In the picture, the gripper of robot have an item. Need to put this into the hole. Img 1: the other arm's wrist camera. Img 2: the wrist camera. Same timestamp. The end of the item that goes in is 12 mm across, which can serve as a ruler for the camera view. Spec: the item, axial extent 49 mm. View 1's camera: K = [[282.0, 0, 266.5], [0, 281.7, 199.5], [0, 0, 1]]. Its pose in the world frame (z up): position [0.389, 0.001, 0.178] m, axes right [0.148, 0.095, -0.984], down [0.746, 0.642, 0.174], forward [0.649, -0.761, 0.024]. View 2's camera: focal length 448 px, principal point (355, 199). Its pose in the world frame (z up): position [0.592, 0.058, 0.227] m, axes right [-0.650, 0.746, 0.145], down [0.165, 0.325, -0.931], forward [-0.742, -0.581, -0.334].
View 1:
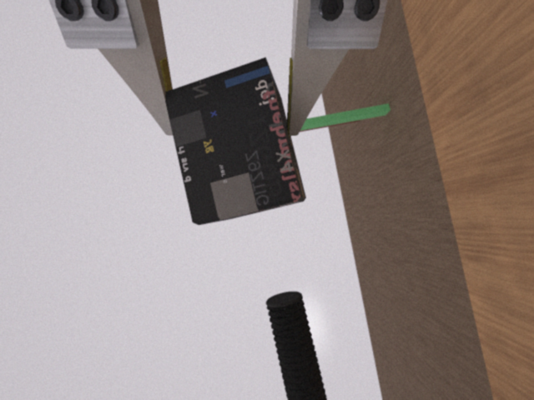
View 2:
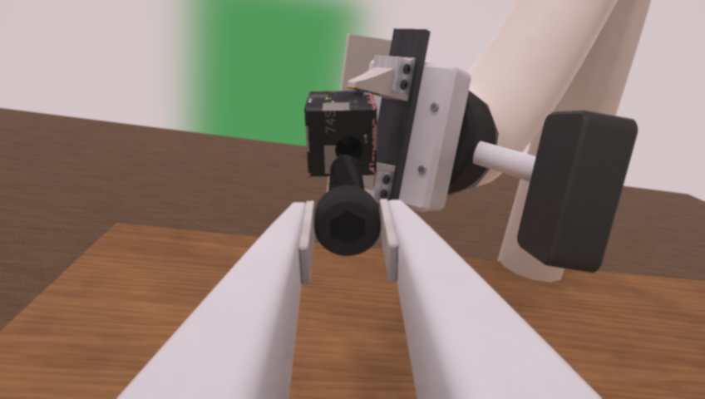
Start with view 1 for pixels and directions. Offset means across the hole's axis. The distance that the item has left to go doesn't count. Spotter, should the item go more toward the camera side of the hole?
Yes
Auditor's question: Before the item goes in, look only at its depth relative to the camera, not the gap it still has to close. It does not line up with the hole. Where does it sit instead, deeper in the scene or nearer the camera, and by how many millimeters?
Deeper in the scene, 2.0 mm
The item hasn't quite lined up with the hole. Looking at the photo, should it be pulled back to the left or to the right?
It should be pulled back to the right.
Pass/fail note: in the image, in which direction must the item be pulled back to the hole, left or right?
Right
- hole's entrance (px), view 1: (265, 209)
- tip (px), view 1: (283, 297)
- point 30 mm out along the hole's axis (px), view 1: (288, 306)
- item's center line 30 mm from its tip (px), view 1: (306, 395)
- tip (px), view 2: (345, 169)
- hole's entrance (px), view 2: (349, 150)
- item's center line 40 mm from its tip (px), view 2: (347, 215)
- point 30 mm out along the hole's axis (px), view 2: (350, 174)
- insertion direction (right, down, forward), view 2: [-0.03, -0.40, 0.92]
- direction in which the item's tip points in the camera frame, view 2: [-0.03, -0.39, 0.92]
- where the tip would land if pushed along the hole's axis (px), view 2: (344, 147)
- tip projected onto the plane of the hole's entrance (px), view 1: (262, 210)
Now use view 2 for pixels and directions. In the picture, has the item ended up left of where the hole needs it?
Yes
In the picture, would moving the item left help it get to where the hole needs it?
No
